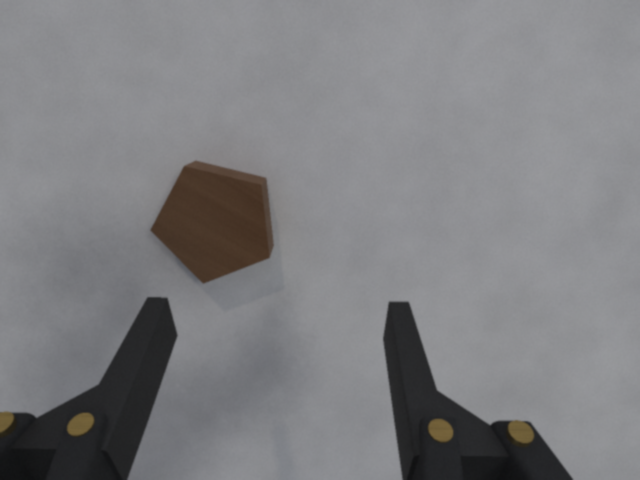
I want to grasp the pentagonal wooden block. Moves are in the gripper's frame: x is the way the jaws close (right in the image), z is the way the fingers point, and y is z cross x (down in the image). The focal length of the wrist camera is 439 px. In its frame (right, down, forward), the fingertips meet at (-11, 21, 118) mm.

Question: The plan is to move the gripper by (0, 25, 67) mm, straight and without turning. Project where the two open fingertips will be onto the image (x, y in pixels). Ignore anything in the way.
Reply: (227, 238) and (361, 241)

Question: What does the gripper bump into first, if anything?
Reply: The pentagonal wooden block
